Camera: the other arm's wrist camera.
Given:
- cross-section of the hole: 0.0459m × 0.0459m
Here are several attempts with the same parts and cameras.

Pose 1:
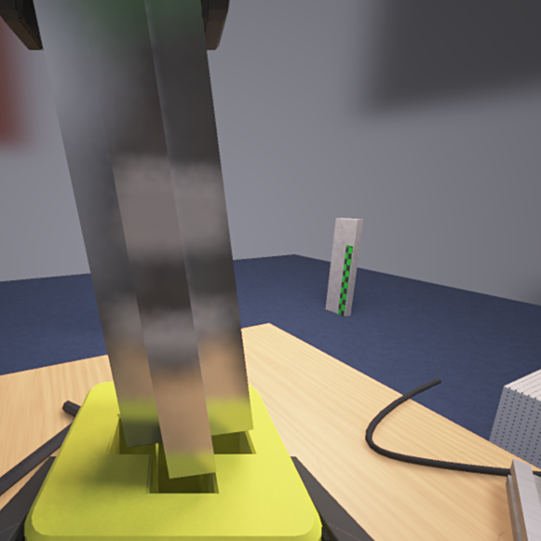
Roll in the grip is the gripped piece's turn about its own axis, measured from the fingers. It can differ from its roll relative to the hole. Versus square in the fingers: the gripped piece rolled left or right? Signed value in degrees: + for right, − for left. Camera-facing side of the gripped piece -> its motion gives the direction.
0

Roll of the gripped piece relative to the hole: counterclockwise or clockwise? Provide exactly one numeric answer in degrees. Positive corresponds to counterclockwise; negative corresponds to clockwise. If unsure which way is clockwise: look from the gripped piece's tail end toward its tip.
0

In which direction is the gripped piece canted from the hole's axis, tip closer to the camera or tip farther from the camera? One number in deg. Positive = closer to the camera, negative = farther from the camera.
-1

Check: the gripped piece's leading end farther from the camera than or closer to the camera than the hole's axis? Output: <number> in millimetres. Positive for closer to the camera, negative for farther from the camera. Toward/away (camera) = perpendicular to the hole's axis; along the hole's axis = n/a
2

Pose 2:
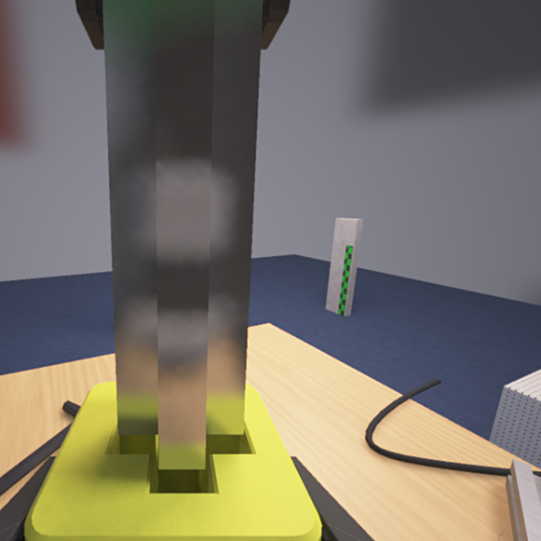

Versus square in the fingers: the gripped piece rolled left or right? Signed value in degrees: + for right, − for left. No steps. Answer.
0

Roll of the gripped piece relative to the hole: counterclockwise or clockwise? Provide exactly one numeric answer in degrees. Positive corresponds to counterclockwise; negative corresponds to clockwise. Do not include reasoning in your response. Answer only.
0

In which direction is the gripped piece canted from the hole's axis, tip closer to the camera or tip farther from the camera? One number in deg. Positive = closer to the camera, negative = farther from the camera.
0

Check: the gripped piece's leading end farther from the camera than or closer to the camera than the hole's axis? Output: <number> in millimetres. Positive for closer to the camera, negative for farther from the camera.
0

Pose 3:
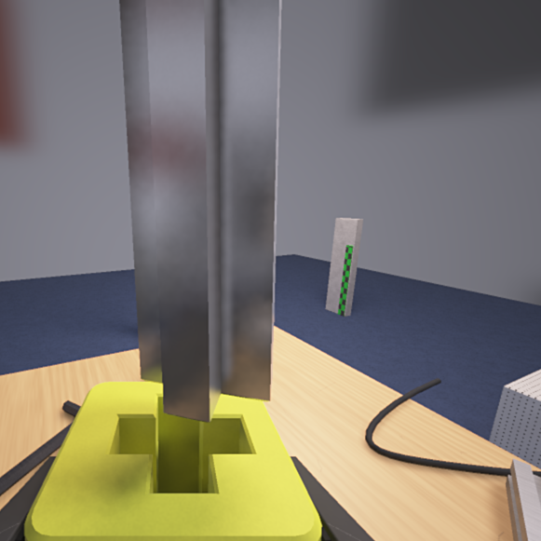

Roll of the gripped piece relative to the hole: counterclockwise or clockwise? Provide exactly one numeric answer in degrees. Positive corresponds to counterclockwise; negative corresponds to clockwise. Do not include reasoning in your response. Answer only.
-21

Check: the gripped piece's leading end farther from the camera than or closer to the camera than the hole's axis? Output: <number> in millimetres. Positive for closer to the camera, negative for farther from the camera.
2

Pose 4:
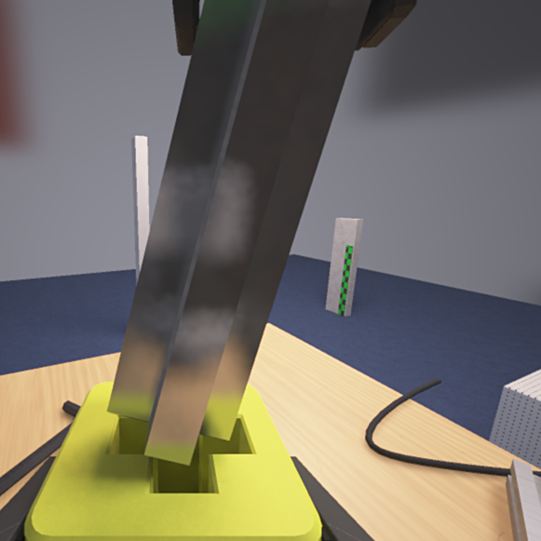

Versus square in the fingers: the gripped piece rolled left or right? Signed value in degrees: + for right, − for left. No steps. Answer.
4

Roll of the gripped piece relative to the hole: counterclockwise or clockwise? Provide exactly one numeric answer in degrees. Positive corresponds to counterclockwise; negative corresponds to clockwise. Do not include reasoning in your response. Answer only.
-1

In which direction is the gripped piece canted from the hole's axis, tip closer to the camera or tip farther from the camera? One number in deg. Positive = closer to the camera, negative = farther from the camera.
0

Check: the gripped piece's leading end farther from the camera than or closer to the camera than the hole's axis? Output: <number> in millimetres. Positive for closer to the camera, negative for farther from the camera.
0
